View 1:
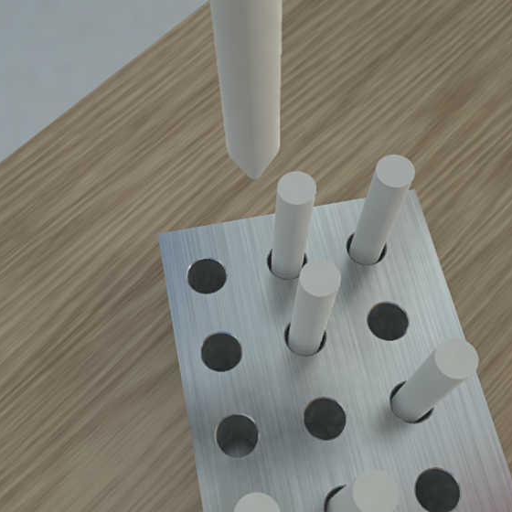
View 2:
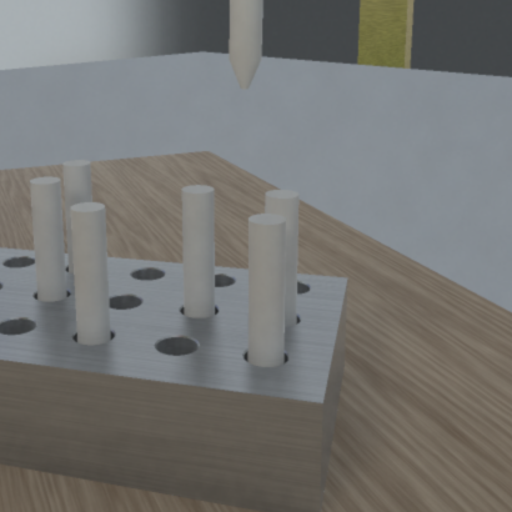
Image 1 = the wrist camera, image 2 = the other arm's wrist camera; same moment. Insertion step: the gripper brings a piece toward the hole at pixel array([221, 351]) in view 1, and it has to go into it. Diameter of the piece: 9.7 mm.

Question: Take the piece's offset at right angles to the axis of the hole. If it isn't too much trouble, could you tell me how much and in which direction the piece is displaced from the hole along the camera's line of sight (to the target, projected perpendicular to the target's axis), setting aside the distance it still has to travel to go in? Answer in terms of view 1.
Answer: 13.0 mm away from the camera
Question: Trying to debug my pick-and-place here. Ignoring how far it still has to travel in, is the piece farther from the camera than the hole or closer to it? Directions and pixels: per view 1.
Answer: Farther
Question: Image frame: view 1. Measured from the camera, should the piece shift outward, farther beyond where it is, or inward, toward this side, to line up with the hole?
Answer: Inward
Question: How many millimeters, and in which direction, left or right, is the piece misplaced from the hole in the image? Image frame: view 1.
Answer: 9.6 mm, right
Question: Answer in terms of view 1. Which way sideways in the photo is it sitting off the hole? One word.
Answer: right
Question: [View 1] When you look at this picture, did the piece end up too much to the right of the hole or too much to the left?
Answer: right
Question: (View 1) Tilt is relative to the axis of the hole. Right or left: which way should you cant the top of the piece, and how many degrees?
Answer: Right, 2 degrees
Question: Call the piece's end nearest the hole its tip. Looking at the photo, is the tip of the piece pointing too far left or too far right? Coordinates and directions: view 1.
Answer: It's pointing too far right.
